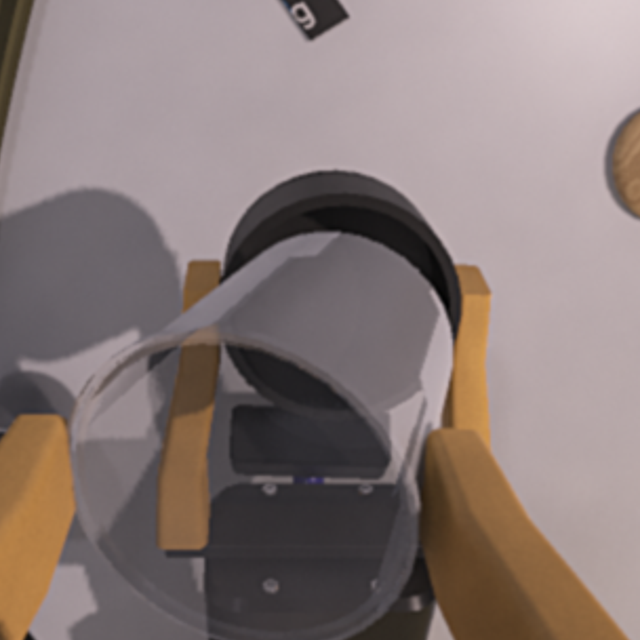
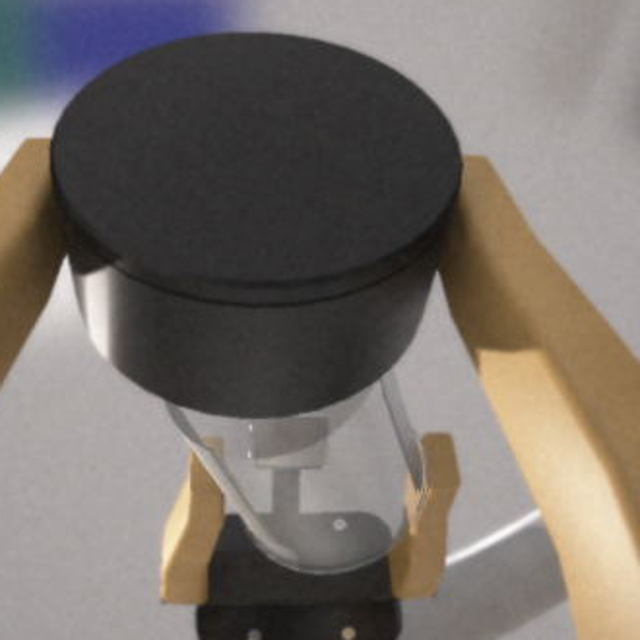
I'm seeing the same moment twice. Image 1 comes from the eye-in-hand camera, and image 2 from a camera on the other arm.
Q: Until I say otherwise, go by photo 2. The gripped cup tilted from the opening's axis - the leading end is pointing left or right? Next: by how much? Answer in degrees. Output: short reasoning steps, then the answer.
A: Leading end at [269, 357]
50 mm back along its center line: [322, 463]
If it were straight, that would be at [260, 466]
The difference has a component of 60.5 px right
At about 3.77 px/mm, that's 60.5 / 3.77 = 16.0 mm
Its tail end leans asin(16.0 / 50) = 19° that way, so its leading end points left
Answer: 19° left
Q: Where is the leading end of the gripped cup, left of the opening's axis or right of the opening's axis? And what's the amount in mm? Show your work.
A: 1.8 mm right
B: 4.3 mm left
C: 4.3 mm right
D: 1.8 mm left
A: Leading end at [269, 357], opening at [251, 267]
Gap along the axis ≈ 33.7 mm
Pushed straight in, it lands at [277, 246]
Its miss has a component of 24.3 px right
Scale that way ≈ 5.69 px/mm
Offset = 24.3 / 5.69 = 4.3 mm
Answer: C
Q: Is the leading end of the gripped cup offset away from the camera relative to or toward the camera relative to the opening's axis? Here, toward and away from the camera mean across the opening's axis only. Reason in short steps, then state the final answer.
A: Photo 2: leading end at [269, 357], opening at [251, 267]
Photo 1: leading end at [335, 346], opening at [341, 313]
Let g be the gap along the axis, d the offset away from photo 2's camera, and s the offset to the right in photo 2
s ≈ 4.3 mm
In photo 2 it looks 19.0 mm out along the axis: 0.68 g - 0.73 d + 0.02 s = 19.0
In photo 1 it looks 6.5 mm out along the axis: 0.37 g - 0.9 d - 0.22 s = 6.5
Solving: g = 33.9 mm, d = 5.7 mm
Answer: Away
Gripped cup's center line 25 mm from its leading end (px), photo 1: [301, 399]
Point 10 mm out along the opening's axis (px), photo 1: [345, 328]
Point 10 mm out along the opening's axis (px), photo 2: [250, 304]
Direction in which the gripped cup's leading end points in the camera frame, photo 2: [-0.28, -0.71, -0.65]
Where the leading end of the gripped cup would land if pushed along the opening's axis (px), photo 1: [324, 291]
